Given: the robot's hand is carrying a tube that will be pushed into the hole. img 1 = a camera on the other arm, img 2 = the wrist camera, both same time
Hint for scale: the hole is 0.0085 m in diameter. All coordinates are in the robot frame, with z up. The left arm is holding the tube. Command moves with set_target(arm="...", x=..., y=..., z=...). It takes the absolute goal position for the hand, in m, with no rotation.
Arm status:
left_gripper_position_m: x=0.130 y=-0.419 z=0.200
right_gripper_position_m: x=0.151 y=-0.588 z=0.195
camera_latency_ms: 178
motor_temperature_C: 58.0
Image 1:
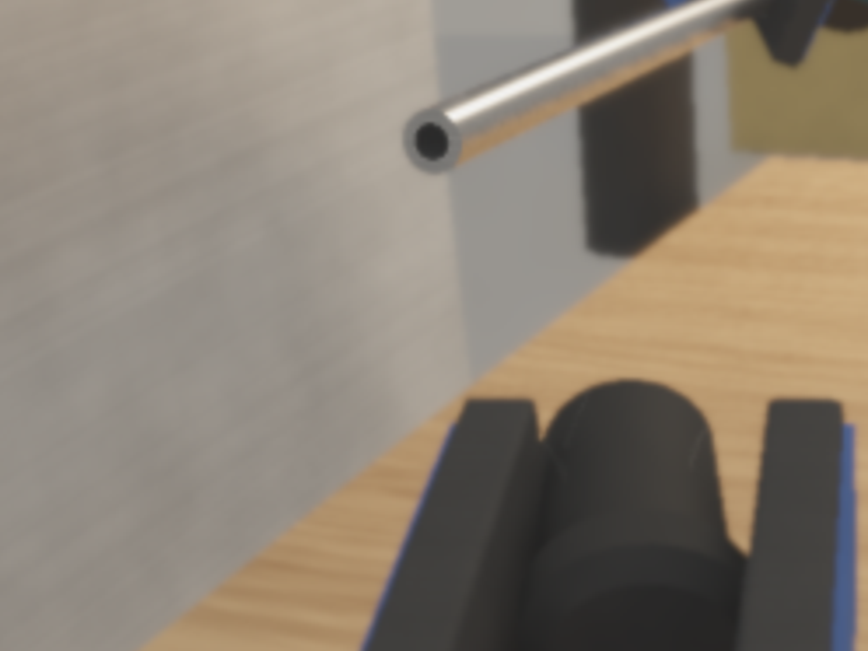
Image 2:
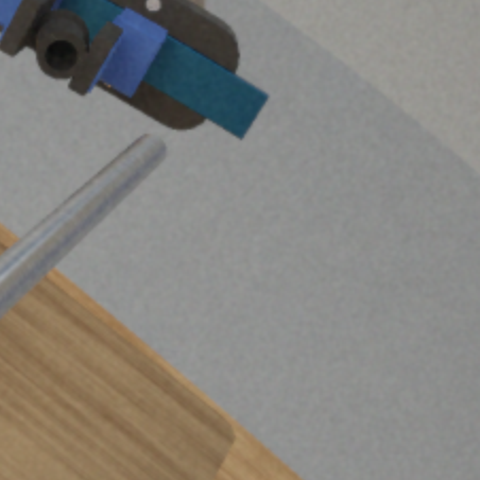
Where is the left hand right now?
x=0.130 y=-0.419 z=0.200
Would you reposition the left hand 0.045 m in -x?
set_target(arm="left", x=0.085, y=-0.419, z=0.200)
